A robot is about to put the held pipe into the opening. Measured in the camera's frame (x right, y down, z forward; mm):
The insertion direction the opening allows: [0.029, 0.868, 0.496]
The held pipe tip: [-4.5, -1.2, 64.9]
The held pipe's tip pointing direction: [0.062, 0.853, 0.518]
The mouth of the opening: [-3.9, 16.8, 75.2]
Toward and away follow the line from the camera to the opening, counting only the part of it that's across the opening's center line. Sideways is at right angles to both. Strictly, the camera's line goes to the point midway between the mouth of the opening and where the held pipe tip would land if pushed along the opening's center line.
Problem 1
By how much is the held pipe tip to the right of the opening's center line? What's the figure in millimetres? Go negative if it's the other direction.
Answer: 0
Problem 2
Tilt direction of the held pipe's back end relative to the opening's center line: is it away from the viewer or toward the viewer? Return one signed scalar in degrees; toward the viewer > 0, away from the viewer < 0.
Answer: 1
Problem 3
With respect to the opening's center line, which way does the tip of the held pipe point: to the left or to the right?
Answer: right
